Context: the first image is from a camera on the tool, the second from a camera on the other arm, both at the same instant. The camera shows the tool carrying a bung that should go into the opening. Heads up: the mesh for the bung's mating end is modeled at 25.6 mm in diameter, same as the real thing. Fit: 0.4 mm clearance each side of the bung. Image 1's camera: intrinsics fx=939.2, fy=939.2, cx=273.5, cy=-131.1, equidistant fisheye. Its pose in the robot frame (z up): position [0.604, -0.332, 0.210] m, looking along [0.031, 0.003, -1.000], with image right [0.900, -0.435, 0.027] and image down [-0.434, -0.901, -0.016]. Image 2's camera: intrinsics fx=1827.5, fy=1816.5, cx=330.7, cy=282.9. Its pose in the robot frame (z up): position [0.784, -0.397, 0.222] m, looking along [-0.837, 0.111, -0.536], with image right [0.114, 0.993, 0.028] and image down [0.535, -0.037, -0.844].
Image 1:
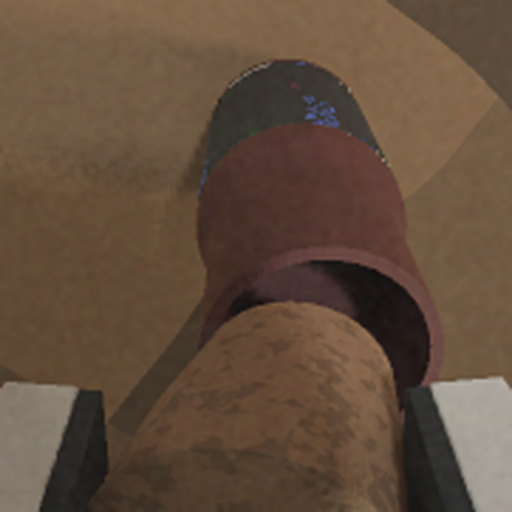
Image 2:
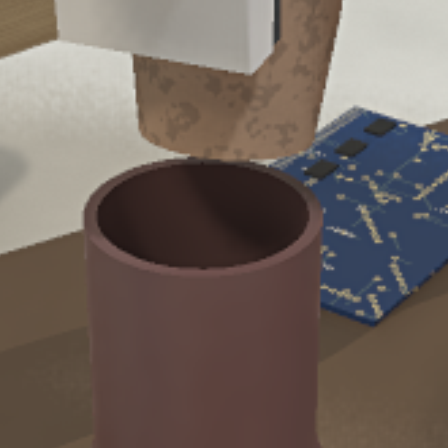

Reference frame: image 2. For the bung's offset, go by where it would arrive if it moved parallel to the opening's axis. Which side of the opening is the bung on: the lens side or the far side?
the far side
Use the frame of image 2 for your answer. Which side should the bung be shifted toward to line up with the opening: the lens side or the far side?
the lens side
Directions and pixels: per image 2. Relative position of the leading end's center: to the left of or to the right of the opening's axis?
right
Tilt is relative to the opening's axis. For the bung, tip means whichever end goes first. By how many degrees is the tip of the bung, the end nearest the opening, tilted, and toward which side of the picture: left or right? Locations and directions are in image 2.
4° to the left
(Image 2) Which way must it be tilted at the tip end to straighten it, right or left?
right
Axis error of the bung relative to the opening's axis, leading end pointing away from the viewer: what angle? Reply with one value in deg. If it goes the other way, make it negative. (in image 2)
-10
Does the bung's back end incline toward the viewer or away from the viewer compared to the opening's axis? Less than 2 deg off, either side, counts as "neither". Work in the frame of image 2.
away
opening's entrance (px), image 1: (322, 356)
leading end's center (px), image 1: (295, 386)
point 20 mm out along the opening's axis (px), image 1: (336, 446)
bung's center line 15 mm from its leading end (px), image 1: (274, 461)
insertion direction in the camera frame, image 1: [-0.03, 0.02, 1.00]
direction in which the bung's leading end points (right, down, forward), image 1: [0.16, 0.01, 0.99]
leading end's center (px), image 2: (226, 132)
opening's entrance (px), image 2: (203, 213)
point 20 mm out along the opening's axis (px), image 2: (201, 68)
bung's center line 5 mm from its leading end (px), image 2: (229, 93)
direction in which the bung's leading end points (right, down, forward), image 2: [-0.08, 0.92, 0.38]
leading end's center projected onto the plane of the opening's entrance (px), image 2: (227, 202)
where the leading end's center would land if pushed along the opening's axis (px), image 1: (291, 345)
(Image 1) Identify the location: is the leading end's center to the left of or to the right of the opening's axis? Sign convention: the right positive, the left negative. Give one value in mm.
-3.4
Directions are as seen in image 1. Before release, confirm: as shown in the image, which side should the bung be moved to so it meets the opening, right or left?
Right
